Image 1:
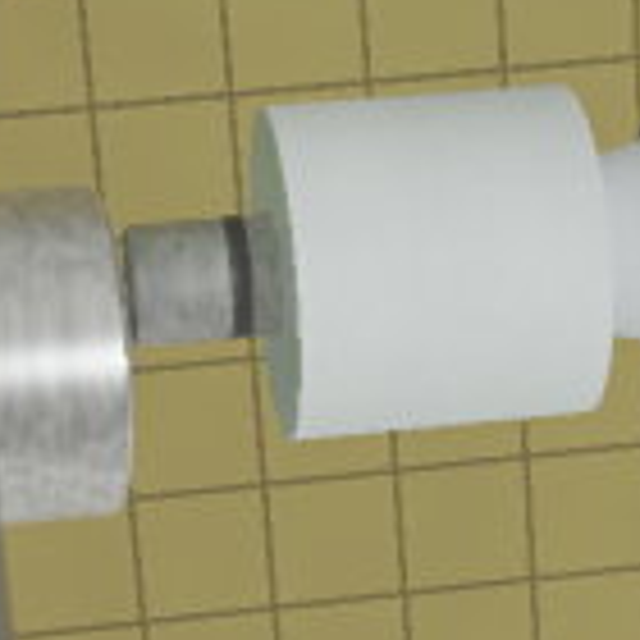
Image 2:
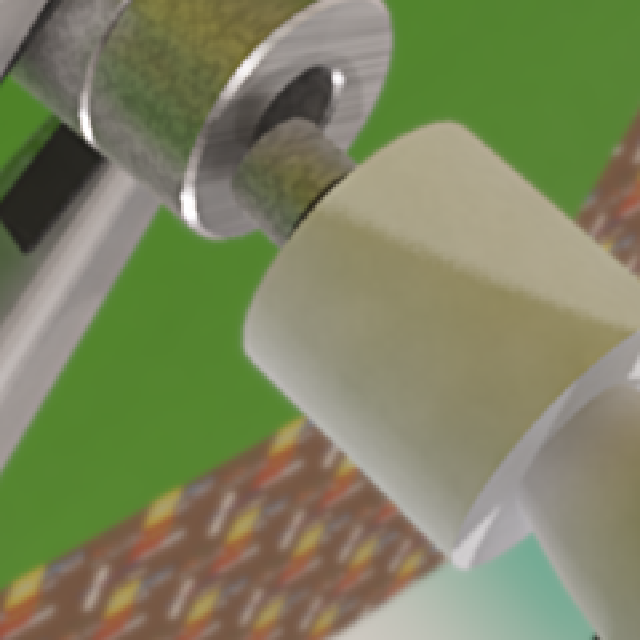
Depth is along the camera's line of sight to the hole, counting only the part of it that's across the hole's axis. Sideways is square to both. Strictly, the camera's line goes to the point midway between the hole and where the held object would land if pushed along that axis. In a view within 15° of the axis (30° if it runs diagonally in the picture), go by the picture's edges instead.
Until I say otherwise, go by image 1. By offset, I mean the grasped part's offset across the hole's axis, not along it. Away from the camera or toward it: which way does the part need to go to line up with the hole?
away
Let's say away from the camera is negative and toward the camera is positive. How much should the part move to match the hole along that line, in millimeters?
-1 mm
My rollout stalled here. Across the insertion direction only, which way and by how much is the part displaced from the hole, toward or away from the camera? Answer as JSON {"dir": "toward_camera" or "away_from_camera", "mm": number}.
{"dir": "toward_camera", "mm": 1}
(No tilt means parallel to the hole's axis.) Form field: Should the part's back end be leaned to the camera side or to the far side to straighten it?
The back end should be leaned 5° to the far side.
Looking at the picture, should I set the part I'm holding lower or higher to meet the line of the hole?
lower
